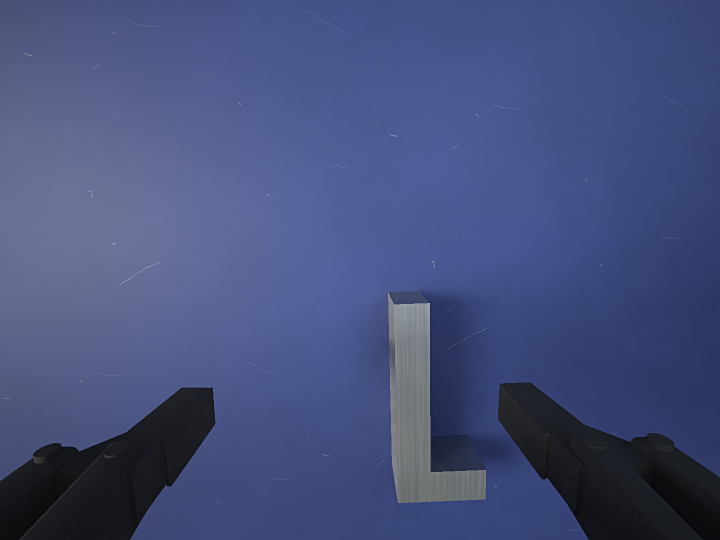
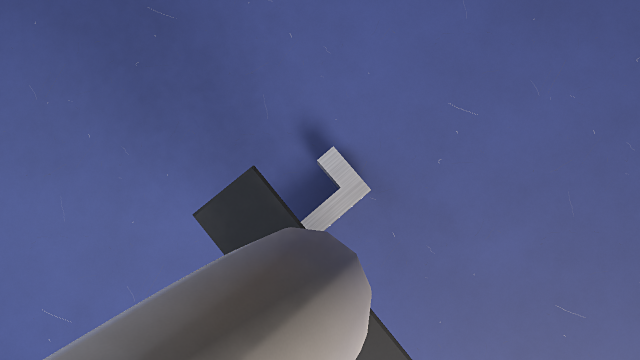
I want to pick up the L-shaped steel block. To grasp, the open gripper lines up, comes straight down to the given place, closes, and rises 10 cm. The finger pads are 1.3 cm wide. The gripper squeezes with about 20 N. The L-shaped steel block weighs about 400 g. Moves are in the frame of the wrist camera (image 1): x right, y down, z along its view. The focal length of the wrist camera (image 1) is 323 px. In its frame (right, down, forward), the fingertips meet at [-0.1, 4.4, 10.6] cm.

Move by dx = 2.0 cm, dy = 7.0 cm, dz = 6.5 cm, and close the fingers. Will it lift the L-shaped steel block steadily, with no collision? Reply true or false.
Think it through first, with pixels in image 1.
Open fingertips: [307, 486] and [483, 483]
Their height above the table: 1.1 cm
Way in: clear.
The fingers overlap it by 1.5 cm from their tips.
They meet a corner or a slope.
That's too steep for friction to hold.
Answer: false
